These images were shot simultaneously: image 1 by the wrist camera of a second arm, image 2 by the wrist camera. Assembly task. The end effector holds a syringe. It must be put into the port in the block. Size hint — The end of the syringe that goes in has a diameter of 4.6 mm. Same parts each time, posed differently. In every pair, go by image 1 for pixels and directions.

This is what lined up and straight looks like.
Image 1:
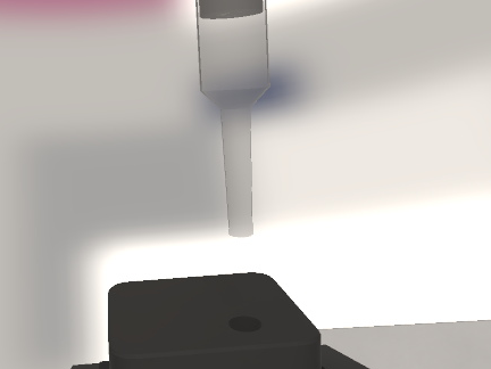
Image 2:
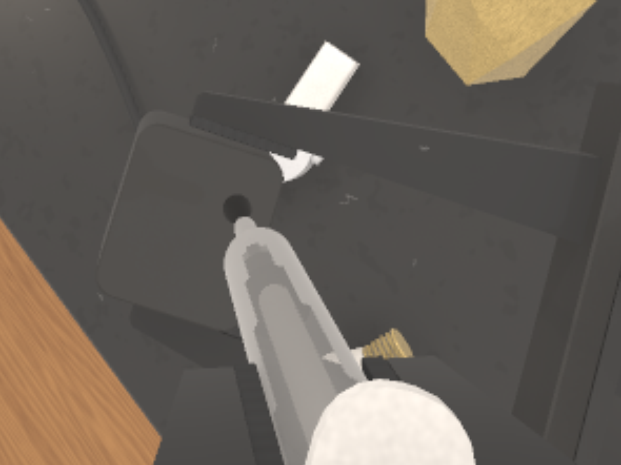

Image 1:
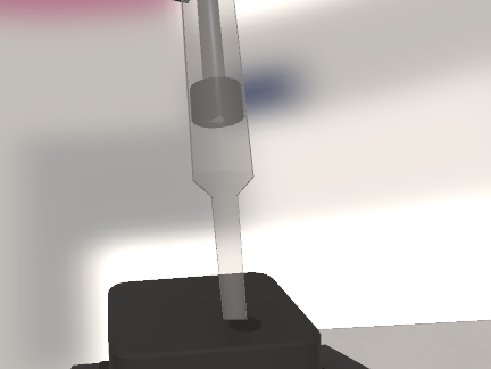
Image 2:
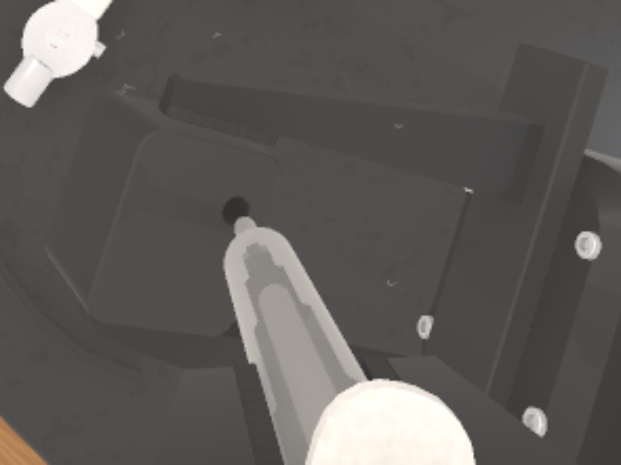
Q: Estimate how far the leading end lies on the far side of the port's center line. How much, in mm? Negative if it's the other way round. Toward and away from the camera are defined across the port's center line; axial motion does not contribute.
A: -2.0

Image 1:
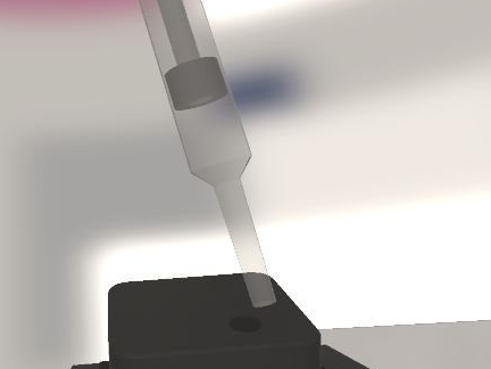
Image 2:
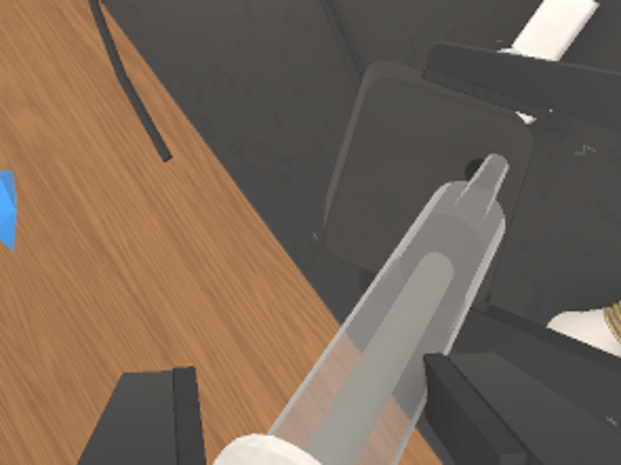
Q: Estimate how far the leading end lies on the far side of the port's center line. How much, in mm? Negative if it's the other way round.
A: -0.3

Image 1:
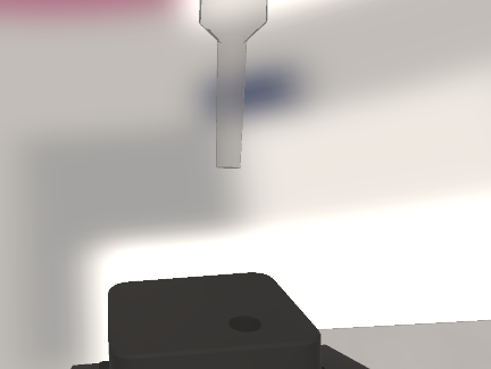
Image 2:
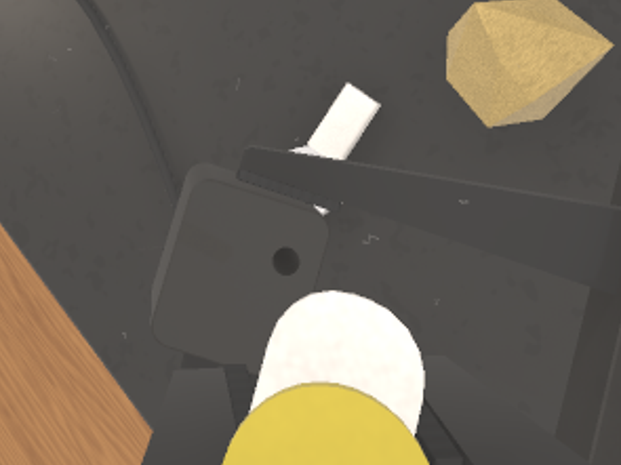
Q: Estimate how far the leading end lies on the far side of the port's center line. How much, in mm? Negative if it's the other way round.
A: -3.3

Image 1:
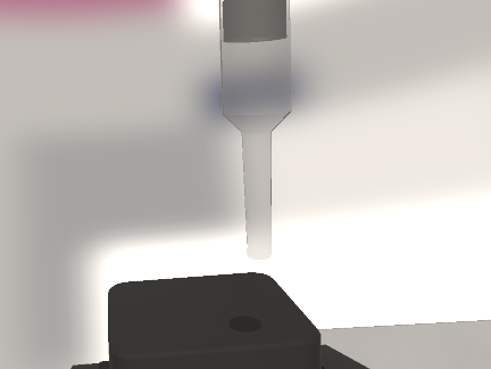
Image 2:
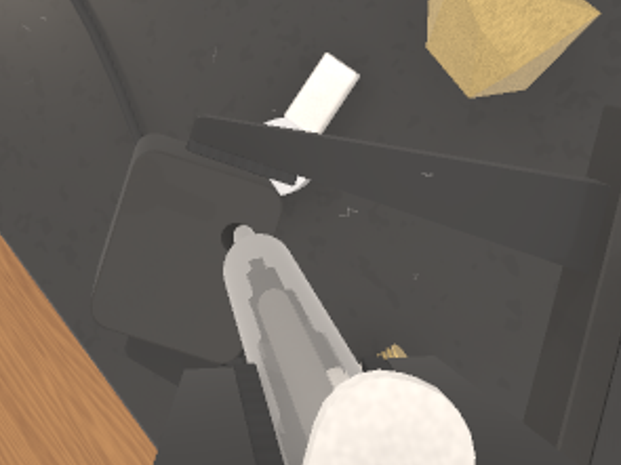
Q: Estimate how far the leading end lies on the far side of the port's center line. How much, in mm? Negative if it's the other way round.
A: 1.1

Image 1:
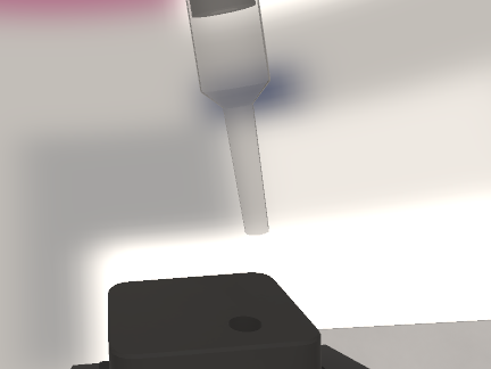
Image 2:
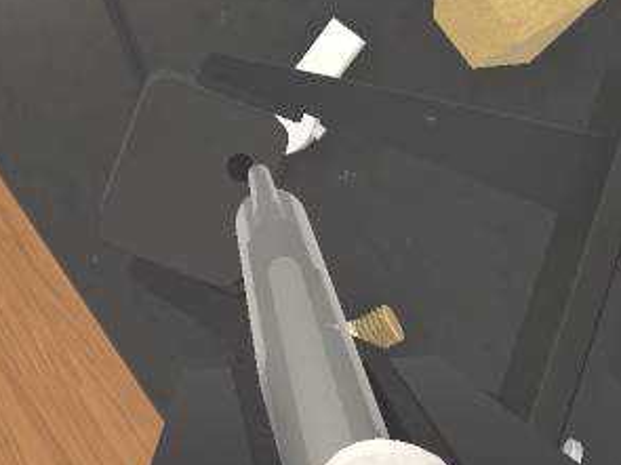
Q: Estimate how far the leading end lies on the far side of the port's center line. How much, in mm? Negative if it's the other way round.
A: -0.4
